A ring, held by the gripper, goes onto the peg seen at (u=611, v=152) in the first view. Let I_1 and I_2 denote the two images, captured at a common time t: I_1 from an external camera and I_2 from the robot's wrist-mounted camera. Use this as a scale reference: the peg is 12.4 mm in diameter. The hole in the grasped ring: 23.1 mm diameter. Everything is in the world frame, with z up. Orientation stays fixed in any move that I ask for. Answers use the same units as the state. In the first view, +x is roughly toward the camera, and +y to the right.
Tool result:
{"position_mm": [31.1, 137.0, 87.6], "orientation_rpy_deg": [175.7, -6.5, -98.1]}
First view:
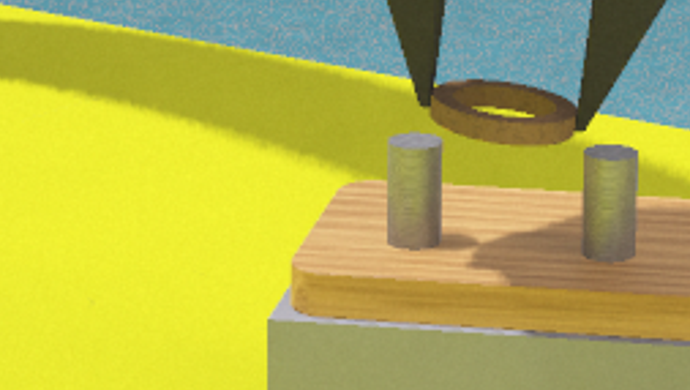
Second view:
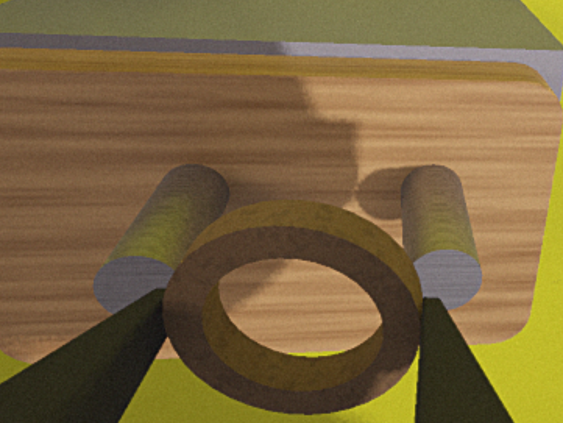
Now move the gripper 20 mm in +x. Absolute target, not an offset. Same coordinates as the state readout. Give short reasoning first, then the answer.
Now at [31.1, 137.0, 87.6]
Move by [20.0, 0.0, 0.0]
x: 31.1 + 20.0 = 51.1
y: 137.0 + 0.0 = 137.0
z: 87.6 + 0.0 = 87.6
Final answer: [51.1, 137.0, 87.6]
